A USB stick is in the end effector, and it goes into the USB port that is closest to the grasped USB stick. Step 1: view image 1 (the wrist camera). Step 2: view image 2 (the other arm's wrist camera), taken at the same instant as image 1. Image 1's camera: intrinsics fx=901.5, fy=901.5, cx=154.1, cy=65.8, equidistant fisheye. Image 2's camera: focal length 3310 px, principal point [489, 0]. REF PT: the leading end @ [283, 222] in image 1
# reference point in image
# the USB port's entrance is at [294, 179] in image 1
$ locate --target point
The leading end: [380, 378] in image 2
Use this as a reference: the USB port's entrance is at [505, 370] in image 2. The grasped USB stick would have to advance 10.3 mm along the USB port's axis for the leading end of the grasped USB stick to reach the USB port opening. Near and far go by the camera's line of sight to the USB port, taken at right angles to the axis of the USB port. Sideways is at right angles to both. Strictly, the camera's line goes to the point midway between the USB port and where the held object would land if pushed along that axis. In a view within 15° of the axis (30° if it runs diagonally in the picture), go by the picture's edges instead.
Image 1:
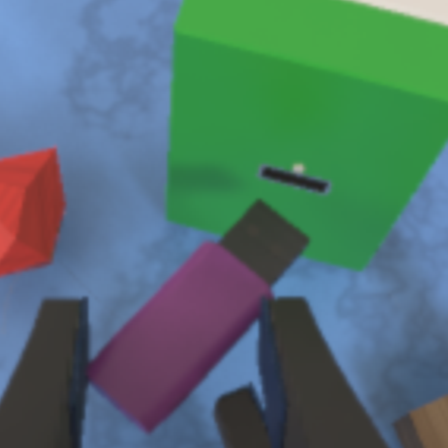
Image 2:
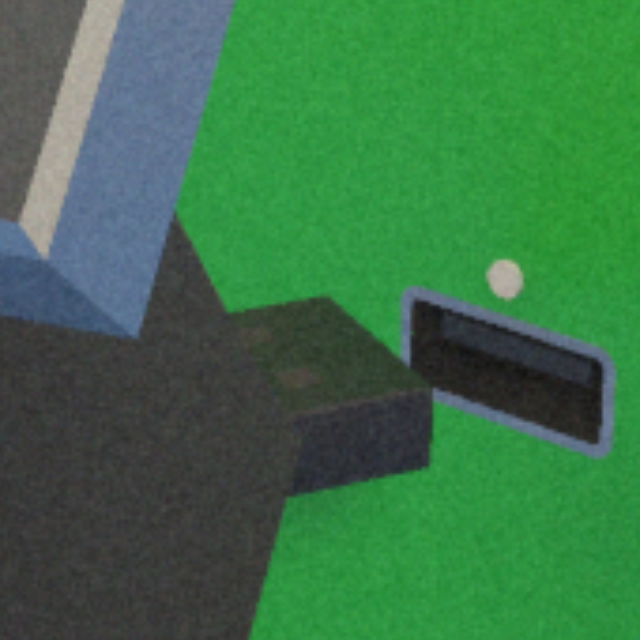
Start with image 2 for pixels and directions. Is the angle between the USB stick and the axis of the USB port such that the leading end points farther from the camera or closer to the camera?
Closer
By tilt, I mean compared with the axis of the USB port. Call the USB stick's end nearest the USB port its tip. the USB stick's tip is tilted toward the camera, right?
yes
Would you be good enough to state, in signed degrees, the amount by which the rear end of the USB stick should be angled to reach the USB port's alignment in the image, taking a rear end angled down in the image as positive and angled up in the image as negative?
+16°
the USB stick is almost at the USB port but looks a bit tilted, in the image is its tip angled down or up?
its tip is angled down.
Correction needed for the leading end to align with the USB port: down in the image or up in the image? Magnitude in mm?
2.7 mm down
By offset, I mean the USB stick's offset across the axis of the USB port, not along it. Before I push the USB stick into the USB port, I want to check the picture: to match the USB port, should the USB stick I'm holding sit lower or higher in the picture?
lower
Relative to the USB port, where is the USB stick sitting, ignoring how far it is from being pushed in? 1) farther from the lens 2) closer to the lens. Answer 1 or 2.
2
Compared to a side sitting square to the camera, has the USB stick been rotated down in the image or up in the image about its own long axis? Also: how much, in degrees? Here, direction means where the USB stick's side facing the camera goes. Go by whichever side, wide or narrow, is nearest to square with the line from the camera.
28° down
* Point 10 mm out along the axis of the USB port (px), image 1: [282, 227]
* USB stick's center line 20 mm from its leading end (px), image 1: [210, 303]
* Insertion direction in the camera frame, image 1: [0.28, -0.82, 0.50]
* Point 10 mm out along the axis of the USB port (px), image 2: [385, 437]
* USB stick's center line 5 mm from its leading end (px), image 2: [287, 396]
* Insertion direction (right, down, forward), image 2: [0.60, -0.25, 0.76]
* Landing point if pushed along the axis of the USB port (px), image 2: [503, 312]
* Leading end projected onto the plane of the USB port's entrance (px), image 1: [295, 171]
